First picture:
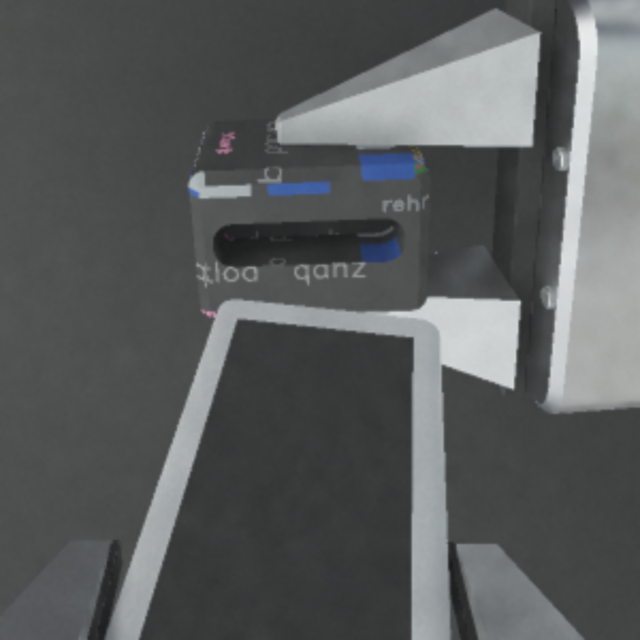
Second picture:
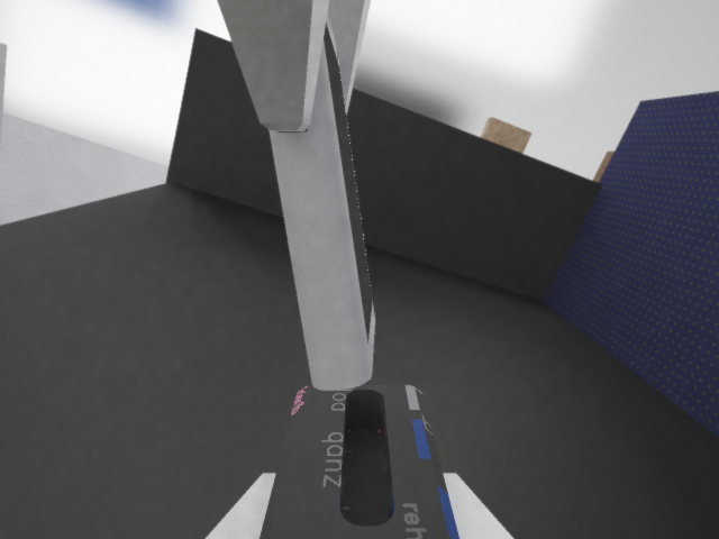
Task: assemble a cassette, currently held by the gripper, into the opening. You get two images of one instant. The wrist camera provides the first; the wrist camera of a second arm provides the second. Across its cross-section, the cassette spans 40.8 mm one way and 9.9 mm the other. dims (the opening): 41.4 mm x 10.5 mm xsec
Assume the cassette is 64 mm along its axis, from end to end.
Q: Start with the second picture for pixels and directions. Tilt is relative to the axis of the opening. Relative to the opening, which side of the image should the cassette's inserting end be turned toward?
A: Left
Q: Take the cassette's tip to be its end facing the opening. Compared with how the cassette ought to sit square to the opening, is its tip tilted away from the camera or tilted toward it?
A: Toward it
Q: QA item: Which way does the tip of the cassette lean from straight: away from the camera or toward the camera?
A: The tip leans 9.5° toward the camera.
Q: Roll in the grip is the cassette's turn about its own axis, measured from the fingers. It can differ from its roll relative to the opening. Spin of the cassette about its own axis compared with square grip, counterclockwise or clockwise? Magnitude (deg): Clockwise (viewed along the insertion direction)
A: 0.7 deg counterclockwise
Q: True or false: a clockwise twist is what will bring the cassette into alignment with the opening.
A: False
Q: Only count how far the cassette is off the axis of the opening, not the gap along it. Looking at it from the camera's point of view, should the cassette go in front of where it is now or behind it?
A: behind
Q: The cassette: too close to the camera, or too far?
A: Too close
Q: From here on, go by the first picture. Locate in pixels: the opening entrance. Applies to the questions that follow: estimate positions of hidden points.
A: [308, 243]
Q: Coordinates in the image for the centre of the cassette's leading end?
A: [326, 328]
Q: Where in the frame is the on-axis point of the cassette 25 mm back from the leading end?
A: [308, 443]
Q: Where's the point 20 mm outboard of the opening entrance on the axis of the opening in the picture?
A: [312, 294]
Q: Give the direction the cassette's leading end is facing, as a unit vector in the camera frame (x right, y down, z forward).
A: [0.17, -0.47, 0.87]
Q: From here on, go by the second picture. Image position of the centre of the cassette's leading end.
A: [350, 345]
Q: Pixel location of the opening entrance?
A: [365, 442]
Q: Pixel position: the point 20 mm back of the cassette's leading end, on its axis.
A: [335, 249]
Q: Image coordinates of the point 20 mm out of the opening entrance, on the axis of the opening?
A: [366, 367]
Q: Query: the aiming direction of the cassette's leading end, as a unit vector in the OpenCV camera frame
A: [0.14, 0.98, 0.14]
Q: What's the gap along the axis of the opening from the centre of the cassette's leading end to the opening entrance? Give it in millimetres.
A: 26.5 mm
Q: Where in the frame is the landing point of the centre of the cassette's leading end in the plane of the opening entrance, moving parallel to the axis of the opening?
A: [351, 450]
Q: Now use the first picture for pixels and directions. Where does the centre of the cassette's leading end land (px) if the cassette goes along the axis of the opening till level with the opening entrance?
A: [319, 256]
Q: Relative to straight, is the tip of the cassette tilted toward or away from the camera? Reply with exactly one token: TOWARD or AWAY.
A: TOWARD
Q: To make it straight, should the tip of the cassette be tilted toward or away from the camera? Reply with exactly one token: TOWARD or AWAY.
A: AWAY
